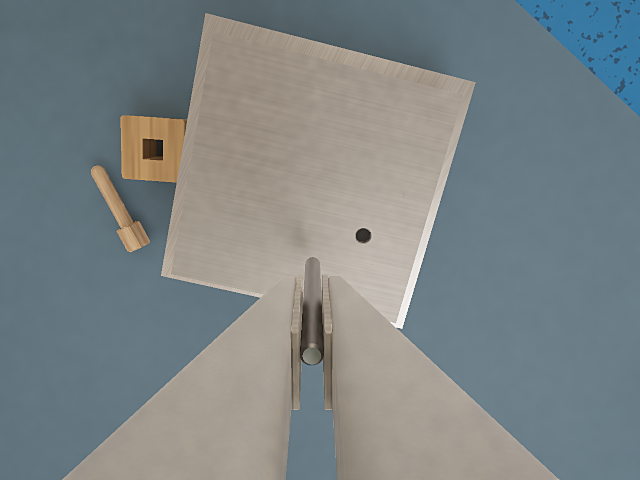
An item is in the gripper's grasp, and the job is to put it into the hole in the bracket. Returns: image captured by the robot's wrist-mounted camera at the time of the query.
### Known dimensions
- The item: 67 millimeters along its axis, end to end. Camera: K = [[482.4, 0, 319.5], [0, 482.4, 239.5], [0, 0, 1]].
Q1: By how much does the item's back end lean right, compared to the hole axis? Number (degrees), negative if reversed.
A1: 0

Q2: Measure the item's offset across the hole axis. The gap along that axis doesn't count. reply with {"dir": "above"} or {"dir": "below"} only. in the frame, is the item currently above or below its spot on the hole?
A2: {"dir": "below"}

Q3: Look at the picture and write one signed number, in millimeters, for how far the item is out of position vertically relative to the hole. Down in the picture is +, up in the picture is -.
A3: +7.4 mm
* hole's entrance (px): (363, 235)
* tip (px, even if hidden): (312, 263)
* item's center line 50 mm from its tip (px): (312, 322)
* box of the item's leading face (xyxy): [307, 258, 318, 269]
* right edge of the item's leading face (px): (318, 263)
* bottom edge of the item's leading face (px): (312, 269)
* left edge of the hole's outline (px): (355, 235)
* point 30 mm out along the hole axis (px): (373, 259)
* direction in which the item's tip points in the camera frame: [-0.01, -0.23, 0.97]

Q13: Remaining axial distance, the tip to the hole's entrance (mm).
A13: Hard to tell when looking along the axis: probably 0 to 12 mm. A side view would settle it.
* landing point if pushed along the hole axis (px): (312, 256)
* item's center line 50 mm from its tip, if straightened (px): (312, 323)
